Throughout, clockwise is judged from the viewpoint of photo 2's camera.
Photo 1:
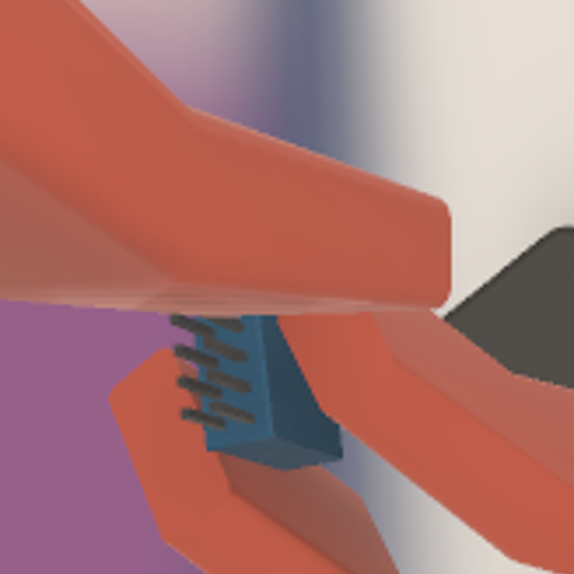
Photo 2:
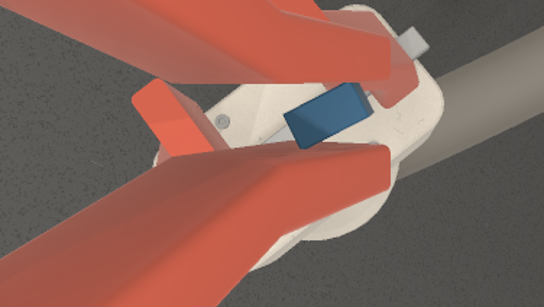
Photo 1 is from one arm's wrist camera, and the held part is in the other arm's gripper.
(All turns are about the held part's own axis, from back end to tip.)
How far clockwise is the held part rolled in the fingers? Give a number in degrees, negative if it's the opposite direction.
-27
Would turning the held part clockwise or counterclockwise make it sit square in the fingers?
clockwise
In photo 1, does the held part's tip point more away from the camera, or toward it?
toward
